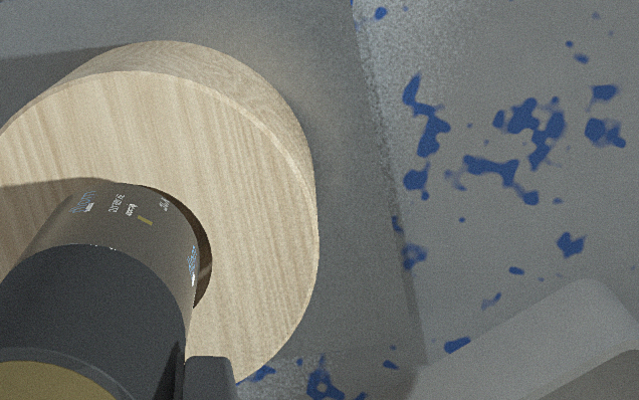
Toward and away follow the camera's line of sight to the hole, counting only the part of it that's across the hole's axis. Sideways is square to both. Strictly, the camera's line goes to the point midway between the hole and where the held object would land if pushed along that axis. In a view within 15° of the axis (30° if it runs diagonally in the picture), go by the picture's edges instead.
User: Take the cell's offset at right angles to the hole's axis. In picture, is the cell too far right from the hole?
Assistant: No

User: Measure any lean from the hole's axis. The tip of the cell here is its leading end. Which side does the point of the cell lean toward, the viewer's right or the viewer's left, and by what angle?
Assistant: The viewer's left, 2°

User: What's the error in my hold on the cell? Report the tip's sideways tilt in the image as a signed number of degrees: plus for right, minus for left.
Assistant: -2°

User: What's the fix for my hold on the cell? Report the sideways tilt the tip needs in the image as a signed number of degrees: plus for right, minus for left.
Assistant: 2°

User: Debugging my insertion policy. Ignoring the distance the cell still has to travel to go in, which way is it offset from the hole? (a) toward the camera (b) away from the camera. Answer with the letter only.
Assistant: a

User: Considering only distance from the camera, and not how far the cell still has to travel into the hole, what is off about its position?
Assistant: It is too close to the camera

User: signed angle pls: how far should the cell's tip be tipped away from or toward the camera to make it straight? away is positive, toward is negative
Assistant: -2°
